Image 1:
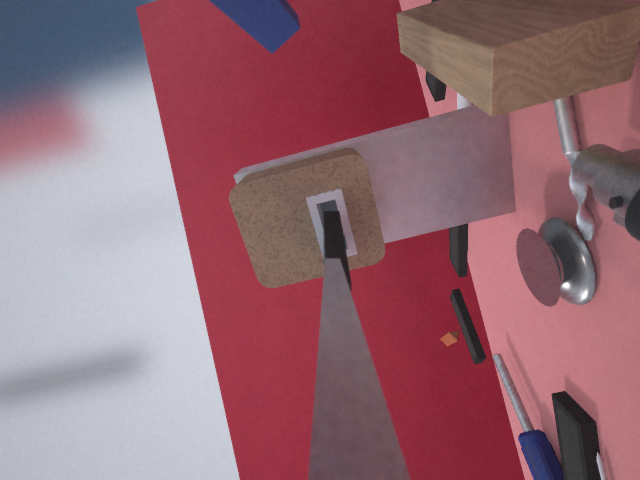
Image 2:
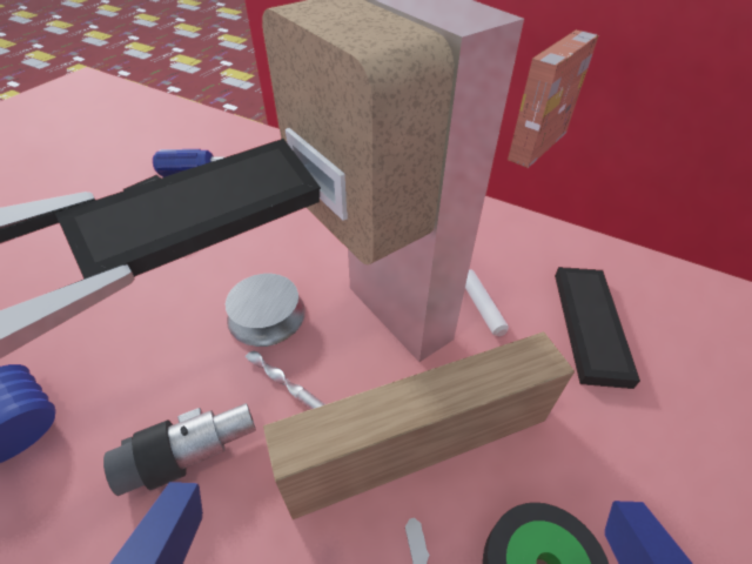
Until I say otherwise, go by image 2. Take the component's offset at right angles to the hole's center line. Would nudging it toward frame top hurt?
Yes

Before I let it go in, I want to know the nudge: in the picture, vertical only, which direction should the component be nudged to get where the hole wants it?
Down

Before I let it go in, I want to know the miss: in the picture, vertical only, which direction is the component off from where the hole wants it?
Up

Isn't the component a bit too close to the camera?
No

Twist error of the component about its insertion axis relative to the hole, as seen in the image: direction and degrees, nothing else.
clockwise 15°

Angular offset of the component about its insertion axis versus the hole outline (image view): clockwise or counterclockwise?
clockwise
